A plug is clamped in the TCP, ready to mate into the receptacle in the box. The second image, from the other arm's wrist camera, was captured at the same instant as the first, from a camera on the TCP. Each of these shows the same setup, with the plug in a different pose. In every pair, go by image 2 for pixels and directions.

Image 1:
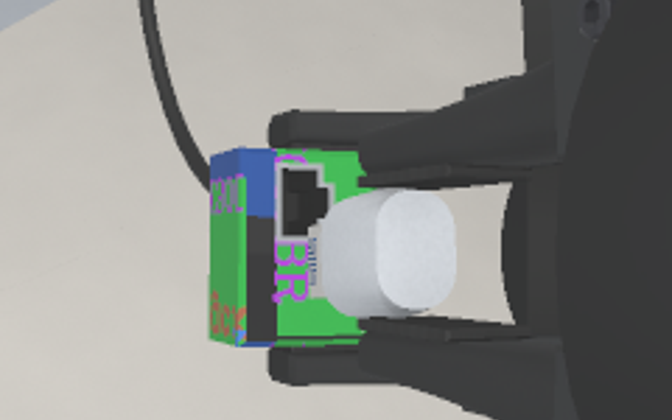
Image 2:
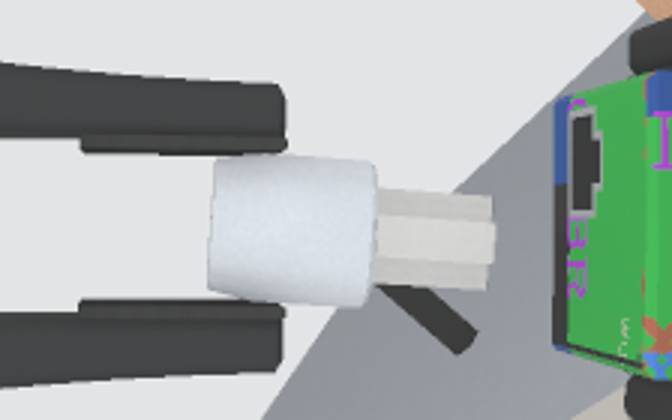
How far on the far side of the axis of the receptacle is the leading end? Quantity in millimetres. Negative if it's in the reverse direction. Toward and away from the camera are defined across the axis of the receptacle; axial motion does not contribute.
0

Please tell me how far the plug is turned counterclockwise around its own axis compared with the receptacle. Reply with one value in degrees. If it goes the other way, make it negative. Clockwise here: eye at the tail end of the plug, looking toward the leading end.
0

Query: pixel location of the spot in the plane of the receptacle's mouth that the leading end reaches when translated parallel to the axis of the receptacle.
[579, 243]

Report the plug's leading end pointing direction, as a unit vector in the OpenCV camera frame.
[0.99, 0.07, 0.12]

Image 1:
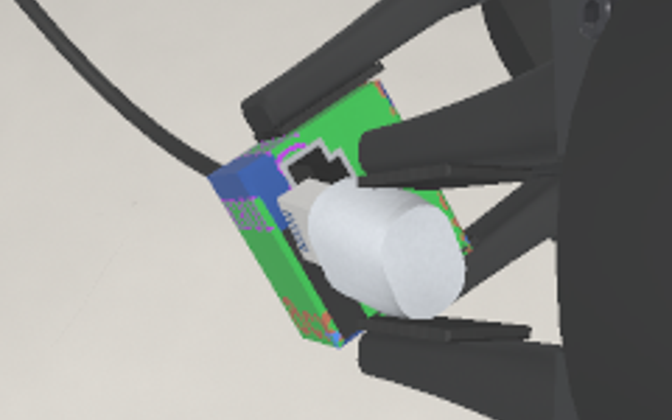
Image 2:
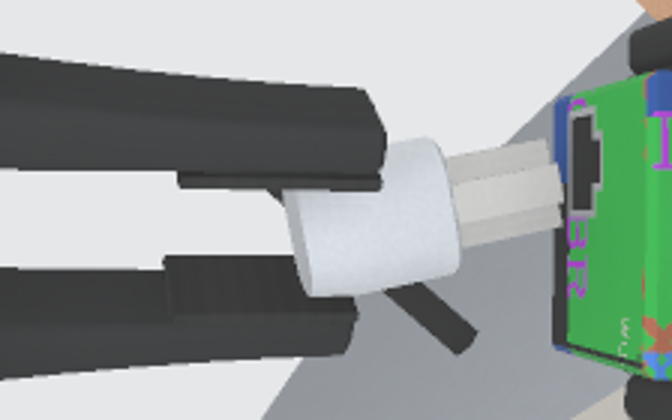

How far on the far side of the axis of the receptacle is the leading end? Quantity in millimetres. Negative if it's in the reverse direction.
6

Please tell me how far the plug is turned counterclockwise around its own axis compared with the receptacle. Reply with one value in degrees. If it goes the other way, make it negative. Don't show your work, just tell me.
-1

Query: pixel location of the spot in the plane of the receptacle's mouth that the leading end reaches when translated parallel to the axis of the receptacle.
[564, 183]

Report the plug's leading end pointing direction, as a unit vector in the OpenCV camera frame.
[0.97, -0.20, 0.17]

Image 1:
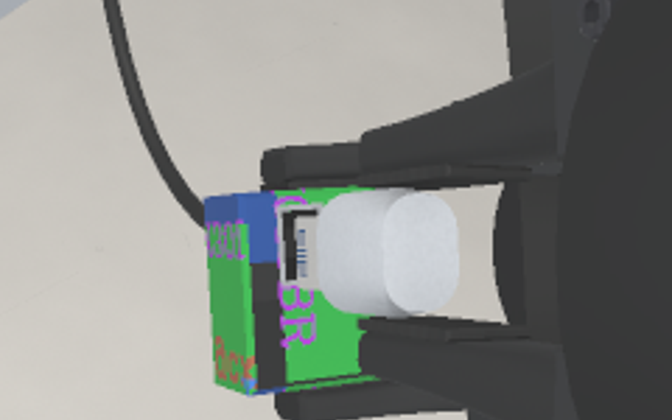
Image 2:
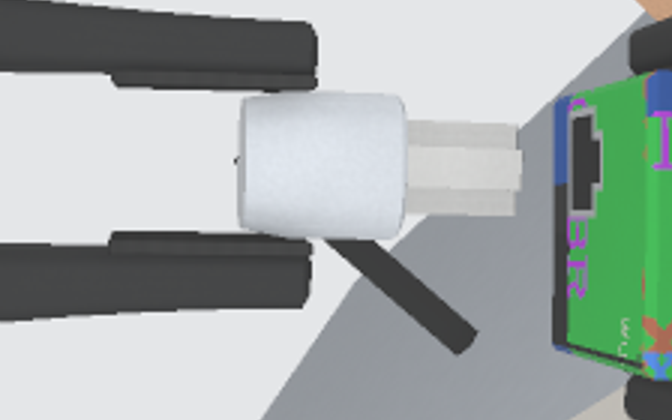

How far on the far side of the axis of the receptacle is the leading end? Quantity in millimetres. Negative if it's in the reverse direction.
2

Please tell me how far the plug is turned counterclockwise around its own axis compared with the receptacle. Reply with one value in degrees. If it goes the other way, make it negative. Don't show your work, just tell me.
-2

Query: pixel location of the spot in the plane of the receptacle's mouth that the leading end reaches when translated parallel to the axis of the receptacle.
[575, 172]

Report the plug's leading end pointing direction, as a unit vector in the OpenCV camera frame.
[0.99, 0.02, 0.16]
